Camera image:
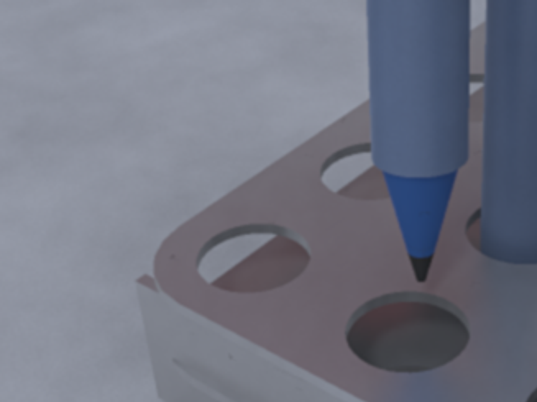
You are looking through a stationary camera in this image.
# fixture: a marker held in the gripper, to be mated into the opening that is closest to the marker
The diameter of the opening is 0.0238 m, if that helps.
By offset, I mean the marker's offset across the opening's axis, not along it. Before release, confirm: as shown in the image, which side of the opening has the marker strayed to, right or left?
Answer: Right

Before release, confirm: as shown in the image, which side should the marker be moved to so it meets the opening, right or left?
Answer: Left

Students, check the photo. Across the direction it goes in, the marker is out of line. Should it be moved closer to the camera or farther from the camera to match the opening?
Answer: Closer

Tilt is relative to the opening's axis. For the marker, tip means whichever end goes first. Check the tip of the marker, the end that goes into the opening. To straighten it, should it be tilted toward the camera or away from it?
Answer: Away from it

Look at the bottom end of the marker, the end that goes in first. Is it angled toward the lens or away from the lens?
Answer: toward
